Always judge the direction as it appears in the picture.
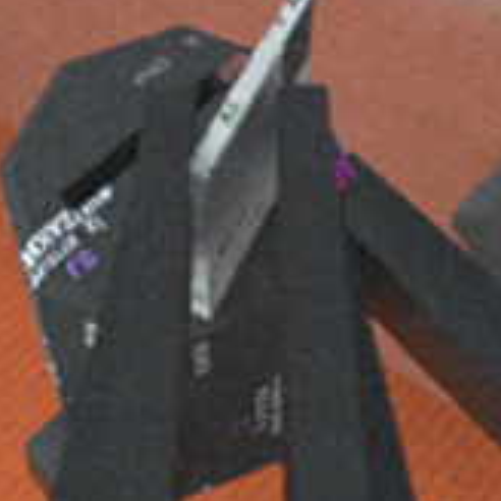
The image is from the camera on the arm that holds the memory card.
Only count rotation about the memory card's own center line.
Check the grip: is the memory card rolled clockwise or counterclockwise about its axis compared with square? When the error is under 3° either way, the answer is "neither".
Clockwise
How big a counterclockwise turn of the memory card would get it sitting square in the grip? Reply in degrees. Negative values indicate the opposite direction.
26
